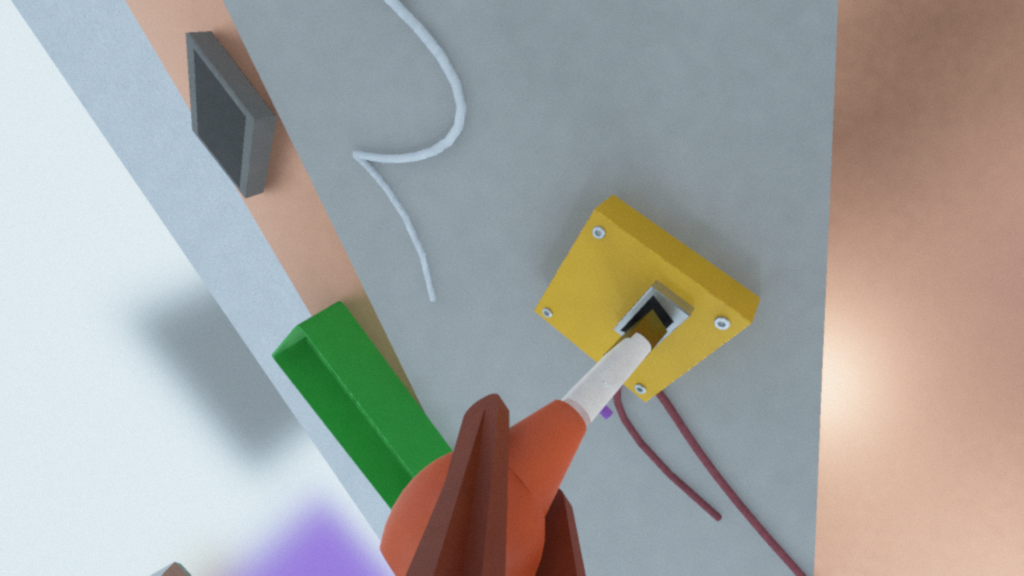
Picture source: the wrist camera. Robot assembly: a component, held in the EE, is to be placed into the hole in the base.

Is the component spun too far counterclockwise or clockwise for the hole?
Clockwise
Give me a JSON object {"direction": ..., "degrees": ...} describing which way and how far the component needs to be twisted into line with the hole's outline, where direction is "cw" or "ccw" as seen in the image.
{"direction": "ccw", "degrees": 3.2}
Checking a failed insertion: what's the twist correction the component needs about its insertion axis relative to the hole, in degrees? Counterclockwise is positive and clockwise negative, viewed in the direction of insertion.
3.2°
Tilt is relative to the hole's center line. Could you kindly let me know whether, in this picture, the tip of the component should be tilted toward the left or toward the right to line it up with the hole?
The tip should be tilted toward the left.
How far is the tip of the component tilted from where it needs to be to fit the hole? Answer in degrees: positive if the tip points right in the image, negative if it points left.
+7.1°
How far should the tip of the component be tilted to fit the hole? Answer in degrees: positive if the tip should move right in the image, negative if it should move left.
-7.1°
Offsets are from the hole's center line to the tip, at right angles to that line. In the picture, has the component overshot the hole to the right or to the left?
It has overshot to the right.
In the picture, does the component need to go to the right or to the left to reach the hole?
It needs to go to the left.
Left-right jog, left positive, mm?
1.0 mm
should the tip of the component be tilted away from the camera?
yes
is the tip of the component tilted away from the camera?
no
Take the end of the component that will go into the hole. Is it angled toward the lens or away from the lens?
Toward the lens
